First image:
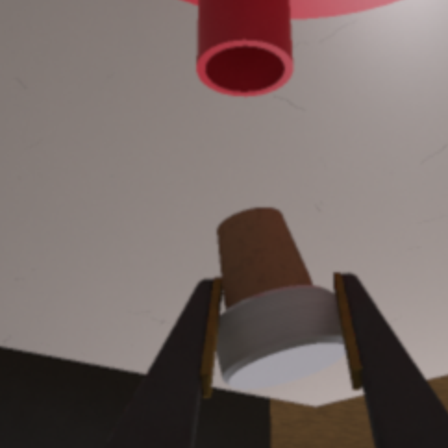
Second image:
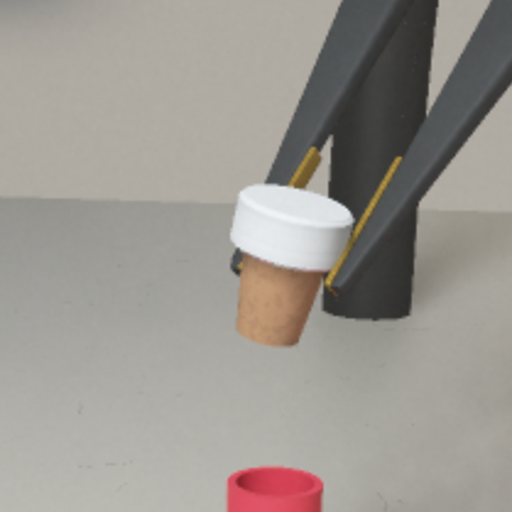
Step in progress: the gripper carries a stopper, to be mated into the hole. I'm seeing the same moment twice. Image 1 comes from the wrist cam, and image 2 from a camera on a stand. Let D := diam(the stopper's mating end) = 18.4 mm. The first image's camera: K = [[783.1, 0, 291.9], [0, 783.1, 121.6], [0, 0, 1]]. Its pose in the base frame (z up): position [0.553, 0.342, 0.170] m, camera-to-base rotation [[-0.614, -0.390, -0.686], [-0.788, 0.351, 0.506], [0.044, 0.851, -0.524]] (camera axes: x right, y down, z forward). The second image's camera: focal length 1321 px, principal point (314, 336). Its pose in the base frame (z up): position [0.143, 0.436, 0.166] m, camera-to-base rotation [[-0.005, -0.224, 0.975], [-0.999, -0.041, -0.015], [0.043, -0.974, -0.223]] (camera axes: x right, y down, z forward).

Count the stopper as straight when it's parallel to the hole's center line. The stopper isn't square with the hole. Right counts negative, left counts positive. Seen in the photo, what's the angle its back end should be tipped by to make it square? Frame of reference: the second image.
10°
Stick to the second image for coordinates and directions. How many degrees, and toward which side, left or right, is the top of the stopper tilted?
10 degrees, right
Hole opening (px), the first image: (245, 69)
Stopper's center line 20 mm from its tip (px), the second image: (286, 251)
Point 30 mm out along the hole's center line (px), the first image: (246, 184)
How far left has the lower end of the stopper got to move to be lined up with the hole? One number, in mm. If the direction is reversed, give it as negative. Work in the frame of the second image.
-3.1
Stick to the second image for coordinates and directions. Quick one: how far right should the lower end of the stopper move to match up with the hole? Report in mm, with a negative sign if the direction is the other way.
3.1
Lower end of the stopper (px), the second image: (267, 333)
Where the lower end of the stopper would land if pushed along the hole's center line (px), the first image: (247, 82)
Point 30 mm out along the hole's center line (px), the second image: (279, 358)
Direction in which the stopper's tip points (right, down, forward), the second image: [-0.22, 0.91, 0.34]
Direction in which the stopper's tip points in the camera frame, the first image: [-0.27, -0.82, 0.51]
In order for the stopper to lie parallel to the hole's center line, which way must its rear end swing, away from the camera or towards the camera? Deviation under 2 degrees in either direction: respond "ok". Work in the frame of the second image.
Away
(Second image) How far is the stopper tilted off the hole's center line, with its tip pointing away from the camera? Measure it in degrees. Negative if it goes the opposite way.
8
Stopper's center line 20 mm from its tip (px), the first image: (273, 311)
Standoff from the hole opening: 36.8 mm
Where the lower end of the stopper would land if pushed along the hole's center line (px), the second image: (261, 487)
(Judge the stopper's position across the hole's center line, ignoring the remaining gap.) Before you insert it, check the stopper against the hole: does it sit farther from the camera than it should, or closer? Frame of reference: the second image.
Closer
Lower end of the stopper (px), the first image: (249, 223)
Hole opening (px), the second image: (275, 482)
